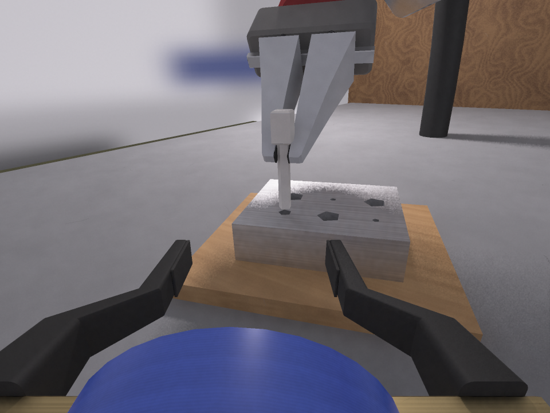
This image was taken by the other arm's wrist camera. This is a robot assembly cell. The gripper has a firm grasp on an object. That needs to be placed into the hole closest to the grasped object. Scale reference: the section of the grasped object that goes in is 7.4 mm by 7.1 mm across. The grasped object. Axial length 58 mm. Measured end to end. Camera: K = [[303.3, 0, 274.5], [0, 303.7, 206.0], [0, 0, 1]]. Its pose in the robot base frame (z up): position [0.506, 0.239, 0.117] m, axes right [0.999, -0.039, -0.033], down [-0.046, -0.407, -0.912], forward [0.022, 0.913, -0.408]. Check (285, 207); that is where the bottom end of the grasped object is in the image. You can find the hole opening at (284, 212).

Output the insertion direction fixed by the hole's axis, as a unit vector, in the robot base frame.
[0.00, 0.00, -1.00]

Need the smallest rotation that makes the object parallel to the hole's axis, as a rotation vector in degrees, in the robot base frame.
[0, 0, 0]

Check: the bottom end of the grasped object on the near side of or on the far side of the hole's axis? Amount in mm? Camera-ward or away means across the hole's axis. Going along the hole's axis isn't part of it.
1.1 mm to the far side

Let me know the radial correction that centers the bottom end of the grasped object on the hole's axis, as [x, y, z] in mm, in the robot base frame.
[-0.3, -1.0, 0.0]

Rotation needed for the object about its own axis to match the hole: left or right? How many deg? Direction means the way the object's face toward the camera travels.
Can't tell exactly from this view: probably between 31 degrees left and 9 degrees right. A closer look or another angle would help.

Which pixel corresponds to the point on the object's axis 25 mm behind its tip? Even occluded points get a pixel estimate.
(284, 168)

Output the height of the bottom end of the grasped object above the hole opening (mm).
3.1

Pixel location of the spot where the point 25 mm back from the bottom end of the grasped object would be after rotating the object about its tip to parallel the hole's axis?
(284, 168)

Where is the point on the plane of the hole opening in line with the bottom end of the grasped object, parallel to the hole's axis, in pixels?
(285, 211)
